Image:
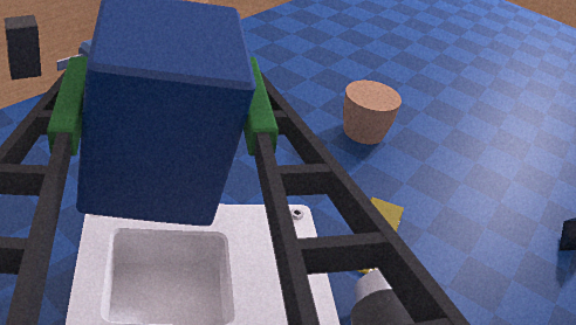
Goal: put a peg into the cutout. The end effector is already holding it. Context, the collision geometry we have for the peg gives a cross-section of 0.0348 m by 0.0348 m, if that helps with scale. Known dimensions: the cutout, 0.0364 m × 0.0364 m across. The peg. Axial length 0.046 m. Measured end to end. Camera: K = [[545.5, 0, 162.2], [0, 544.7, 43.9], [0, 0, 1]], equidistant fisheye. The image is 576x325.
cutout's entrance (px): [168, 274]
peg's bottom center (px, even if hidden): [146, 174]
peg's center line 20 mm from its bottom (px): [156, 119]
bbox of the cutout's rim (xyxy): [102, 229, 232, 323]
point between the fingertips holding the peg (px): [162, 68]
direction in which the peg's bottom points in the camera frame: [-0.15, 0.84, 0.52]
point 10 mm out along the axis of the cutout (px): [170, 253]
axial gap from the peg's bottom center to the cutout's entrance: 34.8 mm
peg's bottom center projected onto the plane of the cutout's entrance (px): [144, 257]
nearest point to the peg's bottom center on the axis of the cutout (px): [174, 191]
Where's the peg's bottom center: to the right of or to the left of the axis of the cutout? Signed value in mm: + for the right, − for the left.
-7.7
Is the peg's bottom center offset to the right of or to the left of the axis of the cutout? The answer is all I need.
left
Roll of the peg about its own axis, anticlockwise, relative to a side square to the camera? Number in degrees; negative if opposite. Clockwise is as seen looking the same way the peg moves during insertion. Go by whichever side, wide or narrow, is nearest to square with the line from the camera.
6
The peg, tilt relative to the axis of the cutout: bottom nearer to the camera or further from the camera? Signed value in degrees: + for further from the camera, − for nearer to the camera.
5
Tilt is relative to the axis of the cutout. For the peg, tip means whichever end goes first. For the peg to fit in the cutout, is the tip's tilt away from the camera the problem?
Yes
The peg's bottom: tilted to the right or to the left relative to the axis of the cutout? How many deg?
6° left
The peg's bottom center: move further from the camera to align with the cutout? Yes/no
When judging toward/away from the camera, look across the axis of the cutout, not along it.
no
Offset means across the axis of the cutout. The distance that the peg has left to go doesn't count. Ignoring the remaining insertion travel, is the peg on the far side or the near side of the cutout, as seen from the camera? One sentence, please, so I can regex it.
It is on the far side.
